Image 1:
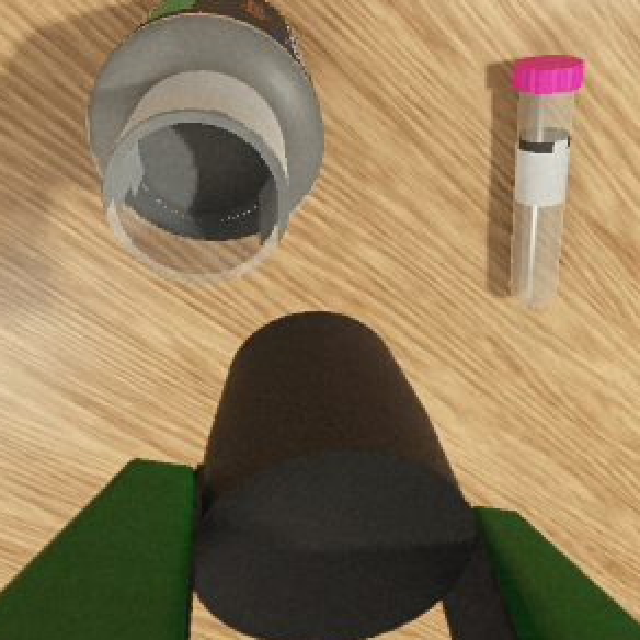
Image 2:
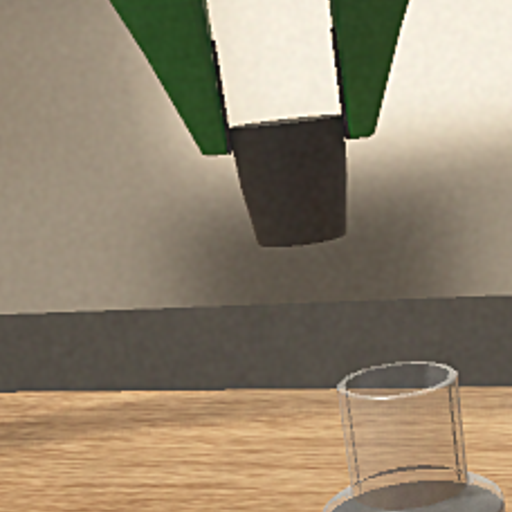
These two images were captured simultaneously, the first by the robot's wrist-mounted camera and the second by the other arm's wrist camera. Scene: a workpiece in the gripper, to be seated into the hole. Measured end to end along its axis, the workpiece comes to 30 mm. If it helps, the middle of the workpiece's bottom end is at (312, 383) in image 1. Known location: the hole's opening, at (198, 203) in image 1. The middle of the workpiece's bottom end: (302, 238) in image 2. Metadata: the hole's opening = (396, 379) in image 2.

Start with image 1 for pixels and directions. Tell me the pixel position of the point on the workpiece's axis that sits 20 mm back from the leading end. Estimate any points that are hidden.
(325, 487)
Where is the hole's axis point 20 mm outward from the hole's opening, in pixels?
(189, 251)
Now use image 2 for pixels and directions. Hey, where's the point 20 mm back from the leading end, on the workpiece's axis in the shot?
(291, 161)
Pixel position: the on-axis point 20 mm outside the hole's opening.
(388, 307)
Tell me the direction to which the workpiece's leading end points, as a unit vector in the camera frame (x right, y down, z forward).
[0.11, 0.95, 0.30]
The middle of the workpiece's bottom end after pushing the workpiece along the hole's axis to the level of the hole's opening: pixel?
(323, 383)
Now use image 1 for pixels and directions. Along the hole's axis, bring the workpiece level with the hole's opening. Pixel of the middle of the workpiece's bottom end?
(296, 257)
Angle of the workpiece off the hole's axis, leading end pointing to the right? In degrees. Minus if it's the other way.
0
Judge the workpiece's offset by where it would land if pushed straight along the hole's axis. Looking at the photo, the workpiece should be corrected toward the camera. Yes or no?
Yes
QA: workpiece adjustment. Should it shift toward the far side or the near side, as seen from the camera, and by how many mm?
Near side, 10 mm
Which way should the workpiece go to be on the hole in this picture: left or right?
left
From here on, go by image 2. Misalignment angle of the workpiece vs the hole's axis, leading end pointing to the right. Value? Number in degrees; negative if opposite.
0
